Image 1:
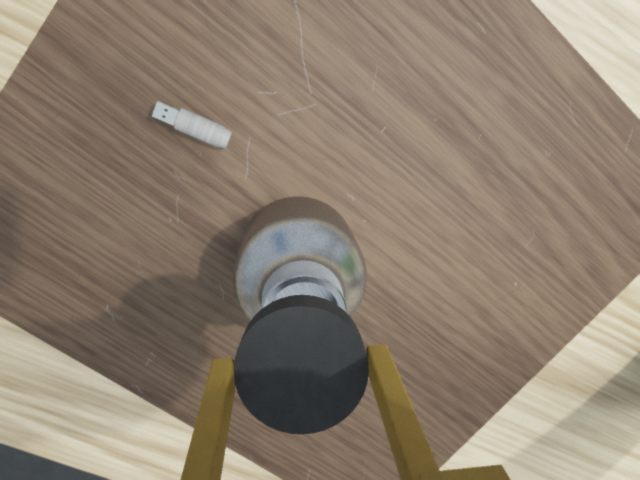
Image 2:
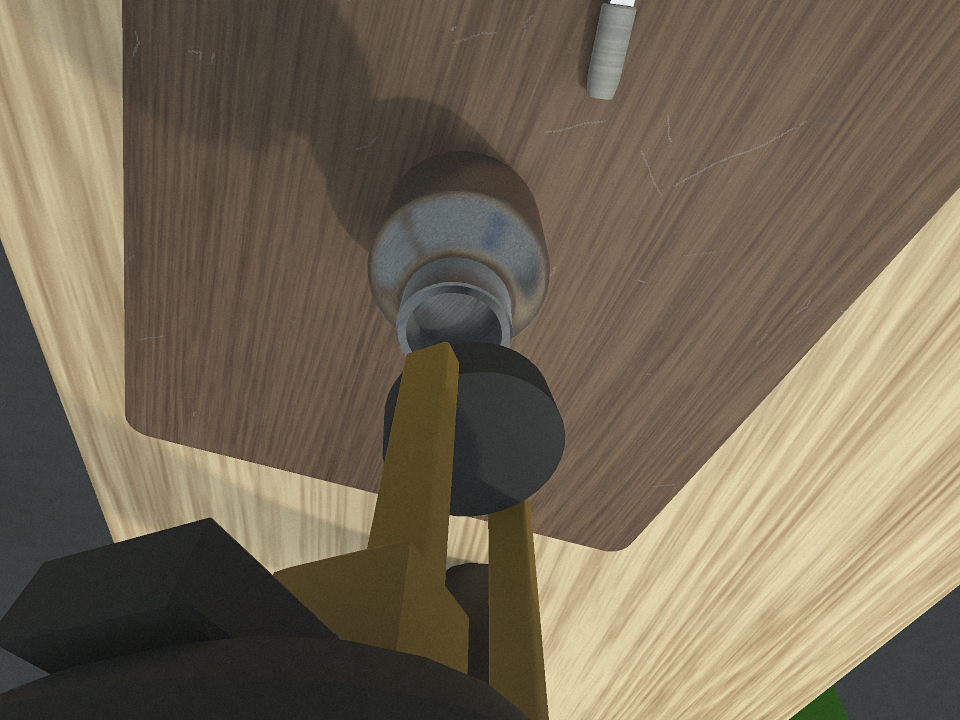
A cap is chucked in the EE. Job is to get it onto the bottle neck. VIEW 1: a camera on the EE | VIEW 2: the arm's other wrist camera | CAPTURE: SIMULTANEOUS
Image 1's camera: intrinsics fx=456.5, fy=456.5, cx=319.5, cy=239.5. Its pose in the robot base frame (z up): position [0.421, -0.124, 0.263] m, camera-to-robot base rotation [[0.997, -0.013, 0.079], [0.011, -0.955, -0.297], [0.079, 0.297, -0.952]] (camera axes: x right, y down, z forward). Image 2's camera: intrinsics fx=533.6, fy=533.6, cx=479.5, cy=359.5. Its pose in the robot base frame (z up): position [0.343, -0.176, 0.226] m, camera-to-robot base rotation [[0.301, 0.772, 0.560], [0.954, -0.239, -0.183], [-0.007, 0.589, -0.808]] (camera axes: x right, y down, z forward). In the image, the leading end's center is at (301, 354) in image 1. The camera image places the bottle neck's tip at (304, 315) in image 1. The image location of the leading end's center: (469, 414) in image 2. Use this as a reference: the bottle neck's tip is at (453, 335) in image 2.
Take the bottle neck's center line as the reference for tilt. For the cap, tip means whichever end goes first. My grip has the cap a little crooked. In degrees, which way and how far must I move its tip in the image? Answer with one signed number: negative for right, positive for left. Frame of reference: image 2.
-7°
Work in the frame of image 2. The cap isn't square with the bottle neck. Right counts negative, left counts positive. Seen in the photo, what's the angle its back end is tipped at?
-7°
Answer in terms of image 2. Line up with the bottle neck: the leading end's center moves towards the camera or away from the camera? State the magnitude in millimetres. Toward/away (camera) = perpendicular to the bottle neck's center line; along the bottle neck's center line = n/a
5.2 mm away
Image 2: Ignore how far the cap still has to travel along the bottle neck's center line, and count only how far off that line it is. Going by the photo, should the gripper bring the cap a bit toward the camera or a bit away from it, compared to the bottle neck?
A bit away from the camera, 5.2 mm.
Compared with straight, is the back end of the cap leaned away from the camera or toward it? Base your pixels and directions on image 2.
Toward the camera
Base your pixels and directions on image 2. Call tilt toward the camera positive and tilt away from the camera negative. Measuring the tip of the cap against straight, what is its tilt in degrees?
-6°
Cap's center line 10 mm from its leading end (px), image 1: (301, 366)
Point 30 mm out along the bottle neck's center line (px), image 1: (308, 352)
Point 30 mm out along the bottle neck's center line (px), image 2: (448, 395)
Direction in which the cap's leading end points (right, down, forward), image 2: [-0.13, -0.50, 0.86]
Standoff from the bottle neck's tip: 43.0 mm
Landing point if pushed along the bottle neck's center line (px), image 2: (472, 322)
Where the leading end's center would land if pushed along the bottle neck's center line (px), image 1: (297, 300)
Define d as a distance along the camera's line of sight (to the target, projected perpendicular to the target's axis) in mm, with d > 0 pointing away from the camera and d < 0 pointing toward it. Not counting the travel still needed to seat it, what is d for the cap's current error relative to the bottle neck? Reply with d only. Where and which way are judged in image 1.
-7.3
